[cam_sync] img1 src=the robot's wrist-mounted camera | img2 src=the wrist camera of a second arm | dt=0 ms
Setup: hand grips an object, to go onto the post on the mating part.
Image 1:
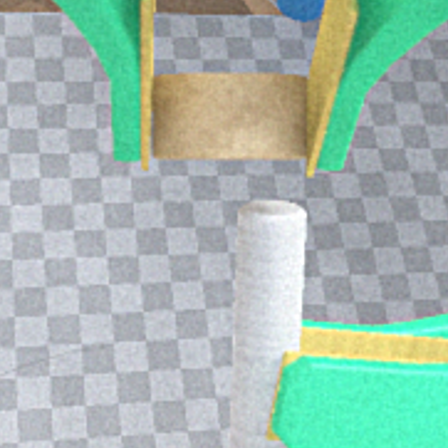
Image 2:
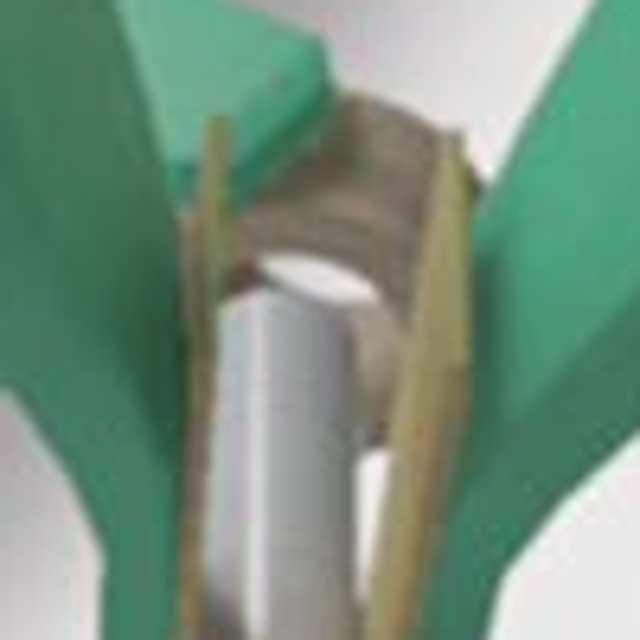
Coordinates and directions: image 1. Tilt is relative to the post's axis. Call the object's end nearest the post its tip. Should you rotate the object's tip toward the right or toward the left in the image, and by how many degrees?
Toward the left, 2°
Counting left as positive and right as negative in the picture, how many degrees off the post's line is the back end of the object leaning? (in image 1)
2°
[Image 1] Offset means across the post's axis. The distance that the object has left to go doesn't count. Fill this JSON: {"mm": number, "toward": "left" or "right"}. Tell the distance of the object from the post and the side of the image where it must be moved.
{"mm": 5.4, "toward": "right"}
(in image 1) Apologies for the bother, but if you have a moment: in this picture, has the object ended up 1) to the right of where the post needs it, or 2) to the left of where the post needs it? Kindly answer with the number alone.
2
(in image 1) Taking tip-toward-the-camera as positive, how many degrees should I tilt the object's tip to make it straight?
-11 degrees
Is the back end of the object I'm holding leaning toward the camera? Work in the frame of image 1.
No.
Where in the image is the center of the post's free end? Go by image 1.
[272, 207]
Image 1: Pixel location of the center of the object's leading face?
[229, 158]
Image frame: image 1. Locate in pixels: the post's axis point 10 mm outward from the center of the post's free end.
[276, 125]
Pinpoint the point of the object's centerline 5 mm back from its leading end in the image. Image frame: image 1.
[229, 116]
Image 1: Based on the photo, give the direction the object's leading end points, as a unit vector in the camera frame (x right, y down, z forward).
[0.00, 1.00, 0.05]
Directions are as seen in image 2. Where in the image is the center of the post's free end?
[277, 343]
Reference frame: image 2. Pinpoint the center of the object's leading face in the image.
[299, 340]
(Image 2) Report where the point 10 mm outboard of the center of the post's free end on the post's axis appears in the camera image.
[278, 212]
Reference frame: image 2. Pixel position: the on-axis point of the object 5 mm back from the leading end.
[318, 276]
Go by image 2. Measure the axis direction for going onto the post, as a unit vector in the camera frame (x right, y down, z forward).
[-0.02, 0.79, -0.61]
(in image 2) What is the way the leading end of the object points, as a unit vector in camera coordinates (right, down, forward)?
[-0.22, 0.78, -0.58]
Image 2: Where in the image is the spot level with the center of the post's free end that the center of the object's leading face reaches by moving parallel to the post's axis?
[299, 418]
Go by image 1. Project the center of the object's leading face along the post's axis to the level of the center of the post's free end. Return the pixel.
[227, 206]
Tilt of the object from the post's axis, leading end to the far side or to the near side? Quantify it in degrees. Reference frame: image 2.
Far side, 1 degree
